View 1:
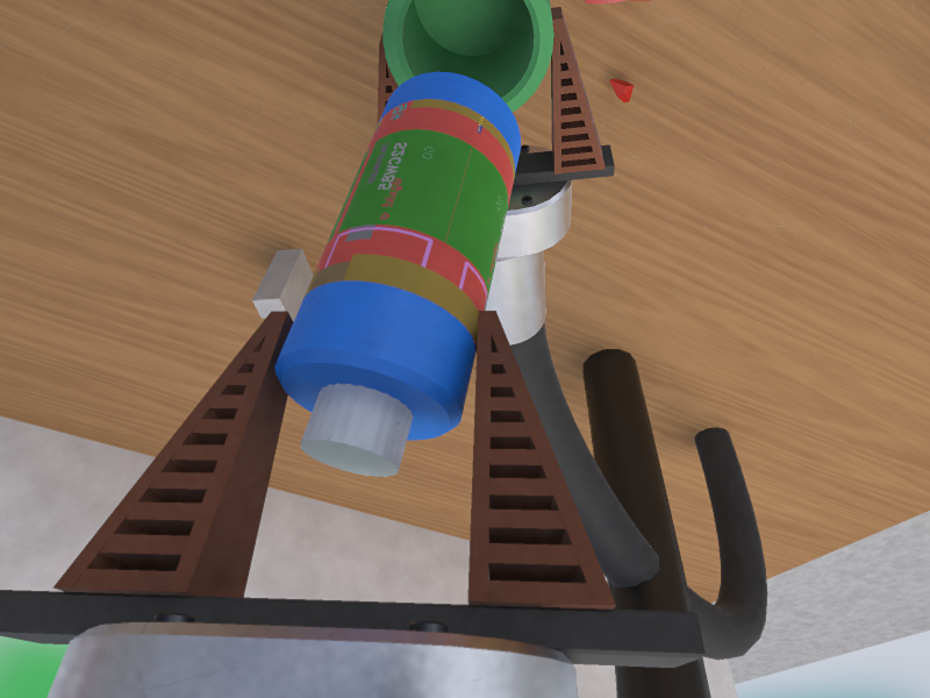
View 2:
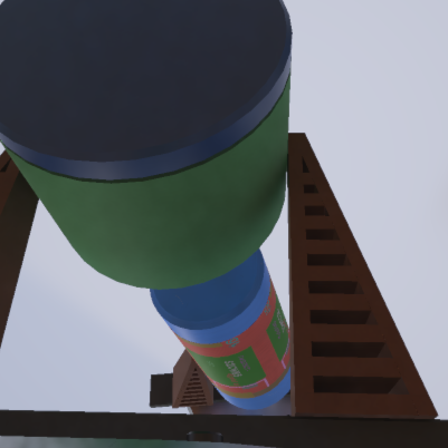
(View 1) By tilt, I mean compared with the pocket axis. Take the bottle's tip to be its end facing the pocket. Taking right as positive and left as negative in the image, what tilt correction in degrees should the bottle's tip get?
-9°
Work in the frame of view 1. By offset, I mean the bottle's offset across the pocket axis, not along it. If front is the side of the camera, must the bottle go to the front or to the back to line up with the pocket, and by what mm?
To the front, 2.0 mm.
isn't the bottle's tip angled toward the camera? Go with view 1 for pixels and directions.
yes
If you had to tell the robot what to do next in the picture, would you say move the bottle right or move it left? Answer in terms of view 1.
I'd say move it right.
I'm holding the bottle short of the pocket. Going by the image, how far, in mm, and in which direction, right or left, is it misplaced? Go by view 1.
2.4 mm, left
